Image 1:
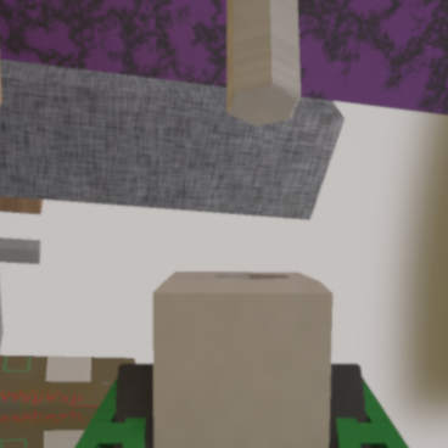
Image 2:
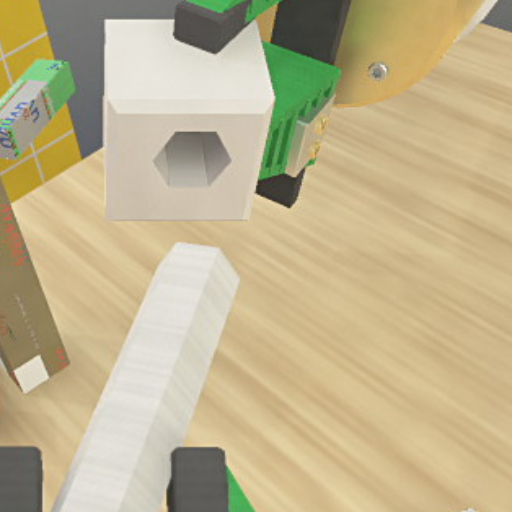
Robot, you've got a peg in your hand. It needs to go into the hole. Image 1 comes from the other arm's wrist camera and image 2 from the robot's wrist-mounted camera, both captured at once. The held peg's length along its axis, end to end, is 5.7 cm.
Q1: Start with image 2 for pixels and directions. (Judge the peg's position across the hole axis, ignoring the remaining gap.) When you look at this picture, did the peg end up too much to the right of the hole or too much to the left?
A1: left
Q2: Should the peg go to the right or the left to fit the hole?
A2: It should go to the right.
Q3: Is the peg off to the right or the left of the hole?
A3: It's off to the left.
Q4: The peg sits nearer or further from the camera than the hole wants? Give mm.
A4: Nearer, 2 mm.
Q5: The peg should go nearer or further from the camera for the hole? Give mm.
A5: Further, 2 mm.
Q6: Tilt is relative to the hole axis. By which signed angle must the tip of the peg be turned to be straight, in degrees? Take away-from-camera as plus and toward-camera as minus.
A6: -4°
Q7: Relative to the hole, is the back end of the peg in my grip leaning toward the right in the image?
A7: No
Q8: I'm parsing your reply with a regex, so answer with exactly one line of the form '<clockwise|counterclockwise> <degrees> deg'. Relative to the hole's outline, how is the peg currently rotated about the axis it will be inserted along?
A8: counterclockwise 8 deg
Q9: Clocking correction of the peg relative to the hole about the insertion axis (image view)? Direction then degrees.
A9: CW 8 deg
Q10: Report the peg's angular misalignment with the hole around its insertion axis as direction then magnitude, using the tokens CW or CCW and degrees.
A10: CCW 8
